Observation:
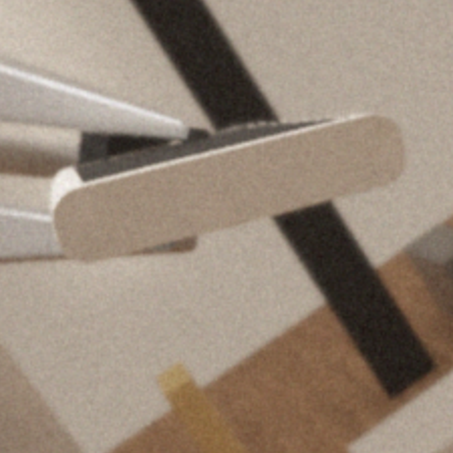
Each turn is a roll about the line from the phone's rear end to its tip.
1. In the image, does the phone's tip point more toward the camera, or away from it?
toward

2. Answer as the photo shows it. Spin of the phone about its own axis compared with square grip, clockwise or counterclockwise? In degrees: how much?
21.0 deg counterclockwise

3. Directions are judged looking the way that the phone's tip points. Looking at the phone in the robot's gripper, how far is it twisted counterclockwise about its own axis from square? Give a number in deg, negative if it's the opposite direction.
-21.0

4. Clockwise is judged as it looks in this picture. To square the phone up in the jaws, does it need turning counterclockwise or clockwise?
clockwise

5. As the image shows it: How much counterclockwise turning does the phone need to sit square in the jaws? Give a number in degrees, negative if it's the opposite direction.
-21.0
